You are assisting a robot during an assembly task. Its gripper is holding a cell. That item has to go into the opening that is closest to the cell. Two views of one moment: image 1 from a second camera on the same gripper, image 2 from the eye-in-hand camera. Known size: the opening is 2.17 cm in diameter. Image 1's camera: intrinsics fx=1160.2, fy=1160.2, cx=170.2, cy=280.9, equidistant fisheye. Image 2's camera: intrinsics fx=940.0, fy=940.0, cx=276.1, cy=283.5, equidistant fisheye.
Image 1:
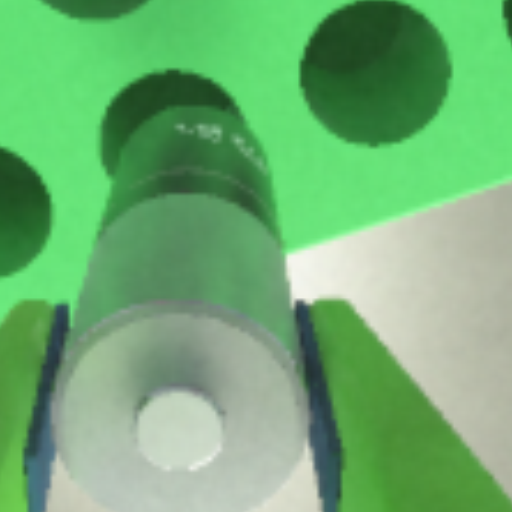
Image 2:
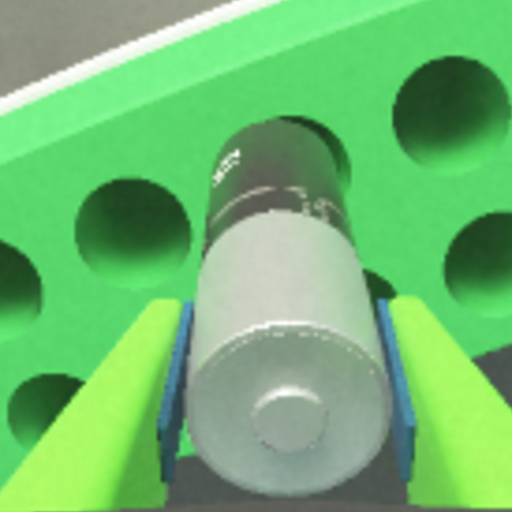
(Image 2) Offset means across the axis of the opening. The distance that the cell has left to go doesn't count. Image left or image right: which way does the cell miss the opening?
Image left

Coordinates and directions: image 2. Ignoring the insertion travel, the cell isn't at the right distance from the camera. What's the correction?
Move it farther from the camera.

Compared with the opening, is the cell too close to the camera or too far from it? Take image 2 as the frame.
Too close

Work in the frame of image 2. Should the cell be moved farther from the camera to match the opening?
Yes

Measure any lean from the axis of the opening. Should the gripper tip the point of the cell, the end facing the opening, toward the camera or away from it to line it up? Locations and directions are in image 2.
Away from it

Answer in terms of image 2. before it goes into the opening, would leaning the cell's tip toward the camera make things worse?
yes

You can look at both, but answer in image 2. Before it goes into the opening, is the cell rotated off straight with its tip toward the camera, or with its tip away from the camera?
It's rotated with its tip toward the camera.
